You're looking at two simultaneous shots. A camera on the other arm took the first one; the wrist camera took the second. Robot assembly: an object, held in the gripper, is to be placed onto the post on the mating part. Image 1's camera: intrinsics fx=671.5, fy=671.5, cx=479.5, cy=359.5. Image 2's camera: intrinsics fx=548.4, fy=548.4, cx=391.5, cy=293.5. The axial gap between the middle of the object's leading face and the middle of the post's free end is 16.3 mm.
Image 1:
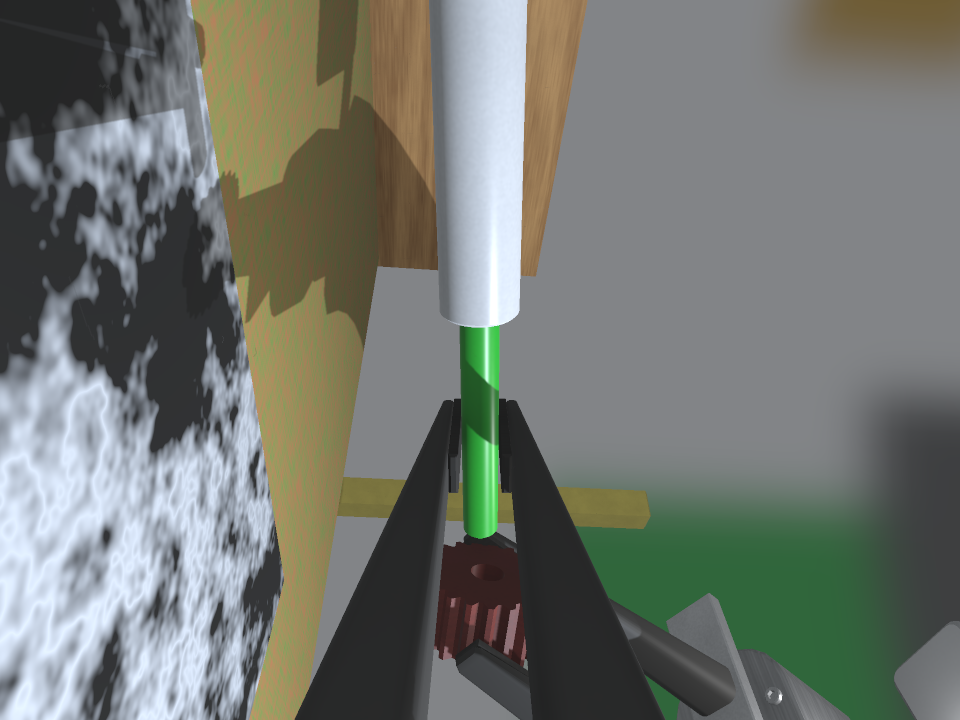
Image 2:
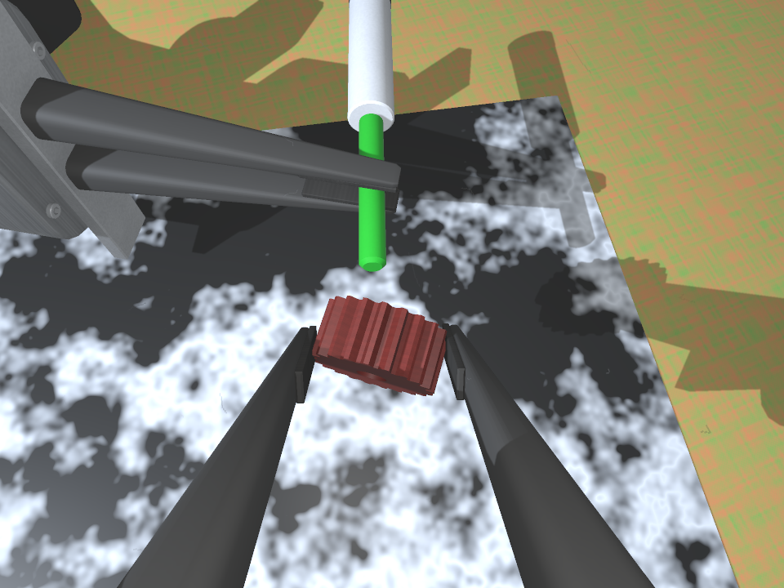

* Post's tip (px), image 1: (480, 530)
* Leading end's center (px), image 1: (487, 572)
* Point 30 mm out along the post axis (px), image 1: (480, 626)
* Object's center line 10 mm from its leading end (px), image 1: (481, 611)
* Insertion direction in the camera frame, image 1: [0.00, -0.89, -0.46]
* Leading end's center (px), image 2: (388, 320)
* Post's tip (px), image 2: (372, 267)
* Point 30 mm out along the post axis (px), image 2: (373, 375)
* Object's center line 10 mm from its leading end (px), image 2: (376, 358)
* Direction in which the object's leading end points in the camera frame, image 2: [0.28, -0.92, 0.29]
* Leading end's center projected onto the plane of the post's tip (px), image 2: (387, 264)
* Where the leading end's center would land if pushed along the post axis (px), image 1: (487, 518)
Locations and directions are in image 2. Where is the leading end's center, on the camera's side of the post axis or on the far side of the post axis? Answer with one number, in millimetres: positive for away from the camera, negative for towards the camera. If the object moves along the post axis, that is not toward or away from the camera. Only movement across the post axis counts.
-1.6
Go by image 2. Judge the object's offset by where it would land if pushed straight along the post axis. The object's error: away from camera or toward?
Toward the camera.
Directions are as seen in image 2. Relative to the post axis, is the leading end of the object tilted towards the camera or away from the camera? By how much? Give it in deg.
8.3 deg towards
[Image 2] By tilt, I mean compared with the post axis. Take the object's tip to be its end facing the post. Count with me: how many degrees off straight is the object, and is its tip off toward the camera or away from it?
8.3 degrees, toward the camera.
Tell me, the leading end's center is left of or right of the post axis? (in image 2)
Right
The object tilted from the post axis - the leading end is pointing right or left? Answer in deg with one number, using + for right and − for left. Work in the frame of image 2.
17.7
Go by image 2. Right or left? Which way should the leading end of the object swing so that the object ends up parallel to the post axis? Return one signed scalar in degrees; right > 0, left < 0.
-17.7
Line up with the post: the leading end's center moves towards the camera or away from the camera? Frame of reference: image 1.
Towards
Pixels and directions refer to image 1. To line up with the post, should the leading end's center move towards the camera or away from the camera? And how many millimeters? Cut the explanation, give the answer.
3.8 mm towards
